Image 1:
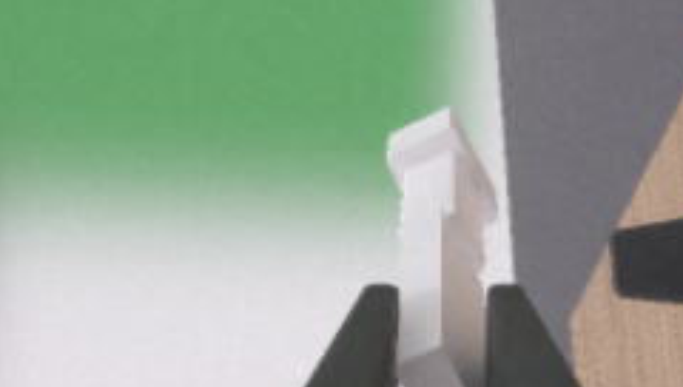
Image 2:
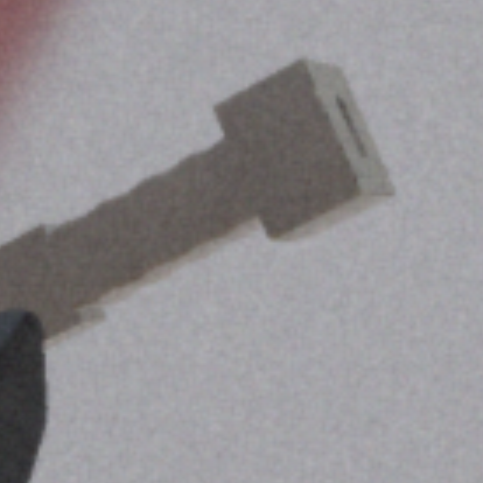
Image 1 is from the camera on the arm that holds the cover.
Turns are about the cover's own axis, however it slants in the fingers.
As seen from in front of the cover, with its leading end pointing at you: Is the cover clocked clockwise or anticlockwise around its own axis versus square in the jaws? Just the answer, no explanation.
Clockwise
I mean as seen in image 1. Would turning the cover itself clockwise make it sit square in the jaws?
Yes
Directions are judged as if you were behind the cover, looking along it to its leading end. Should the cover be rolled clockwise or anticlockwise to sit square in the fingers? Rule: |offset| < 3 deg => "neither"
Clockwise
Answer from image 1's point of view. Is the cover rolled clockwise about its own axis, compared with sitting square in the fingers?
No
